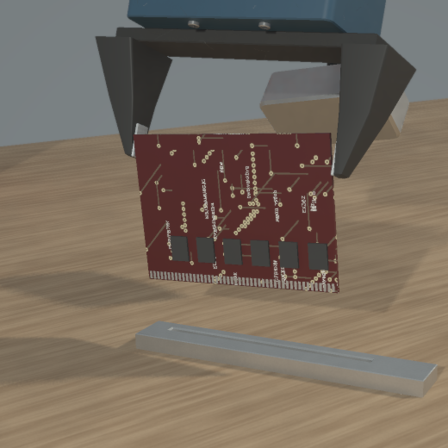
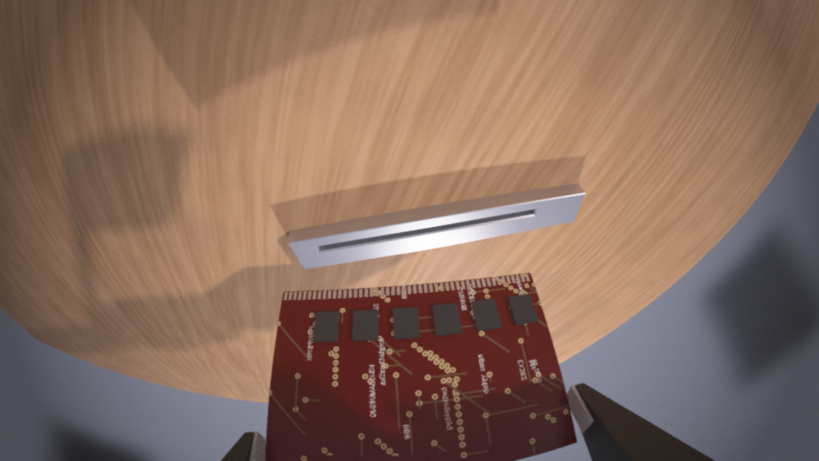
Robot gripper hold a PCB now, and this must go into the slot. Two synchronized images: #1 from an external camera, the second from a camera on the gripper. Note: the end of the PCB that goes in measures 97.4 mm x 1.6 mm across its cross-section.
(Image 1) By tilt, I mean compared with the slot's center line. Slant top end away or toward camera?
toward
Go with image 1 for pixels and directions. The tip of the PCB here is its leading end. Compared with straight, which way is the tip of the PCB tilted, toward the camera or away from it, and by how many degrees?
Toward the camera, 2°
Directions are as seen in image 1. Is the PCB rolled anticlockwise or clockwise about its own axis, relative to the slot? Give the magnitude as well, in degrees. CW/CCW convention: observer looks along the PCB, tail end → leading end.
clockwise, 3°
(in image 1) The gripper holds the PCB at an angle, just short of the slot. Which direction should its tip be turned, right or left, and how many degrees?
Left, 4 degrees
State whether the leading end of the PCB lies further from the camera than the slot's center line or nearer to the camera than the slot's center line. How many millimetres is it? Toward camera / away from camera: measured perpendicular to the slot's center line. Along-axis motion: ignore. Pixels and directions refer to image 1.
further, 7 mm
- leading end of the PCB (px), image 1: [239, 285]
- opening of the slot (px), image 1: [266, 343]
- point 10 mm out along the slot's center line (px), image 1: [266, 322]
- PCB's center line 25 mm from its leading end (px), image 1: [235, 230]
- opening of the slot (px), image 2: [430, 230]
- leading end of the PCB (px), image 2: [407, 285]
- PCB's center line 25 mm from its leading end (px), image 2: [412, 349]
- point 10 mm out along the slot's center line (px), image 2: [434, 248]
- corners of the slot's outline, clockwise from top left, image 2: [318, 247], [533, 210], [532, 215], [321, 251]
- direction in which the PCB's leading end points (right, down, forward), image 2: [-0.07, -0.74, 0.66]
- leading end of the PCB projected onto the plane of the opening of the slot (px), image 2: [398, 235]
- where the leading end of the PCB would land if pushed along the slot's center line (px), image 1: [240, 338]
